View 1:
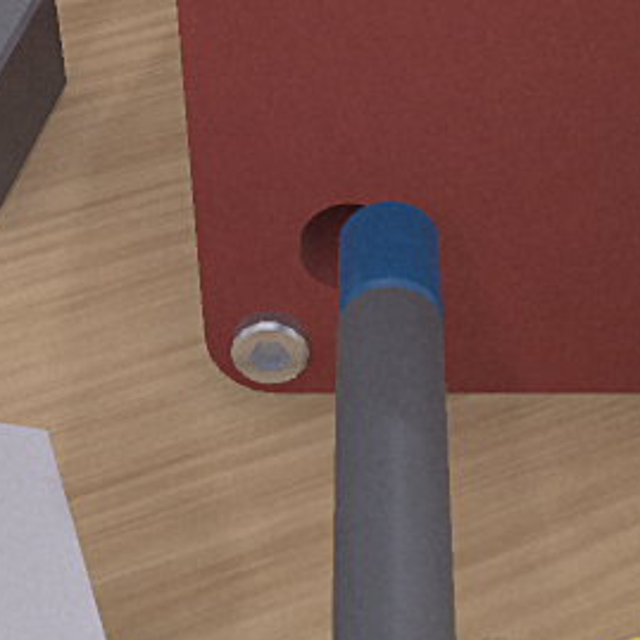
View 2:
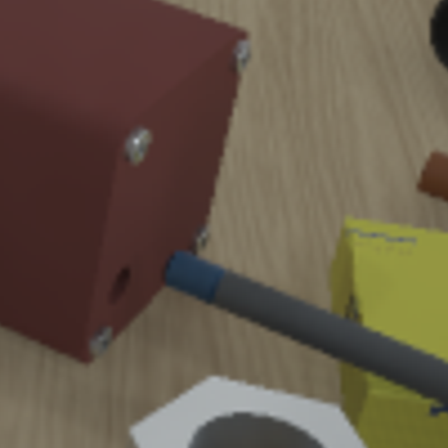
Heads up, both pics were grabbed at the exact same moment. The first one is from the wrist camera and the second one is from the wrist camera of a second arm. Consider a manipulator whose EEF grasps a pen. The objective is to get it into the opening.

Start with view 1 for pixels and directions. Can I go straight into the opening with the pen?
Not yet. Shift the pen 3.0 mm left and 6.6 mm to the far side. Then guide it straight in.
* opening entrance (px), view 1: x=350, y=248
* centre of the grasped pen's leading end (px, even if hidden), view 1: x=388, y=236
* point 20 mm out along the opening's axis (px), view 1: x=348, y=411
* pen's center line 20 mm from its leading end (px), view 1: x=391, y=412
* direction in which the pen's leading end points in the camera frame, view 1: [0.00, -0.76, 0.65]
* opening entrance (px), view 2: x=120, y=285
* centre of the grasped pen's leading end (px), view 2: x=169, y=265
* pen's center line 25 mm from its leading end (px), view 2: x=289, y=316
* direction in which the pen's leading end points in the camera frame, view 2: [-0.86, -0.39, 0.34]
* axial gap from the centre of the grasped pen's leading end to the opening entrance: 7.9 mm
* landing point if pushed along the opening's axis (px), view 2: x=132, y=250
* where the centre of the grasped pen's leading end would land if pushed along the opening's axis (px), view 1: x=388, y=175
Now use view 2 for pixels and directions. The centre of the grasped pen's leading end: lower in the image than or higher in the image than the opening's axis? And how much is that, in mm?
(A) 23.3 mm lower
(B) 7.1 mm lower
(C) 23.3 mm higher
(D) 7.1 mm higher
D
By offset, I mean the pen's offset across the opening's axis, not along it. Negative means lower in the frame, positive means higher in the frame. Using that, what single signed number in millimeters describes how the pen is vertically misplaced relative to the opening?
+7.1 mm
